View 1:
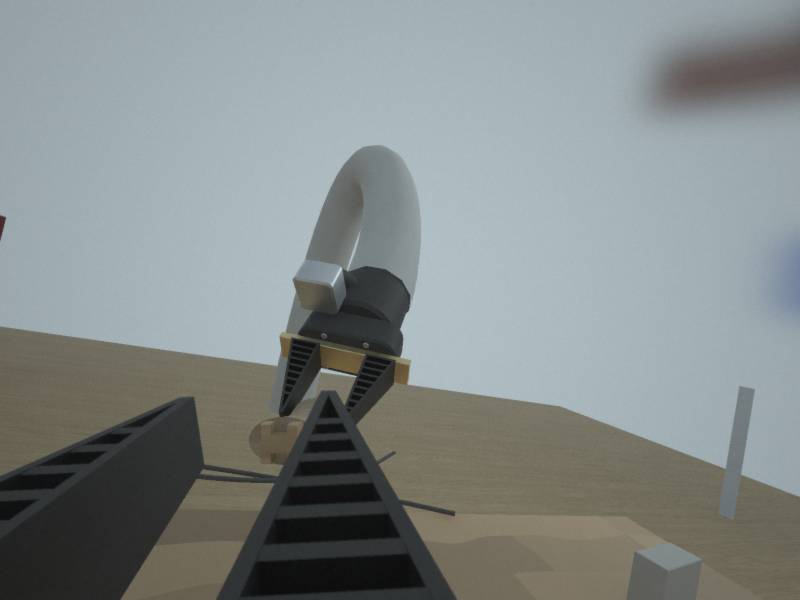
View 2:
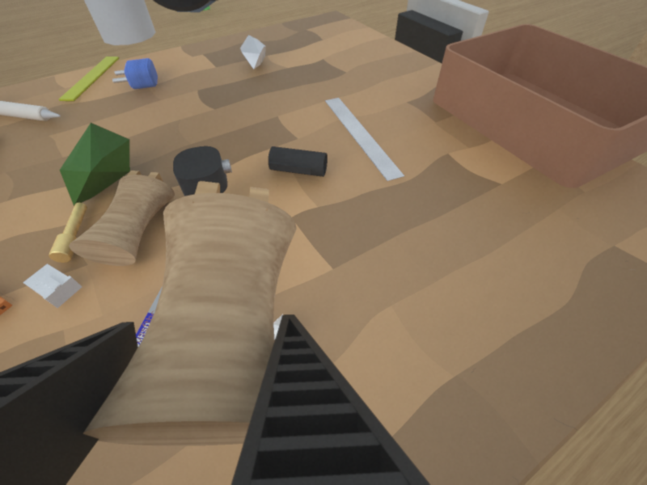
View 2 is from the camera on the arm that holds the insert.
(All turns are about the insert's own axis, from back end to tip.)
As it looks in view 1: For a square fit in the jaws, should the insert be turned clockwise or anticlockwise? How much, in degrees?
12° clockwise

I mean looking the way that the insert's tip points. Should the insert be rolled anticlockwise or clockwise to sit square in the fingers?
anticlockwise

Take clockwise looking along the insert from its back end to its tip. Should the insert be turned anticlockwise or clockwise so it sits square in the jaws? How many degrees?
12° anticlockwise

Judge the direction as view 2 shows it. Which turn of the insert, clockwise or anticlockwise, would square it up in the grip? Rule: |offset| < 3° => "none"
anticlockwise

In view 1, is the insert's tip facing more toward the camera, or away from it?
toward
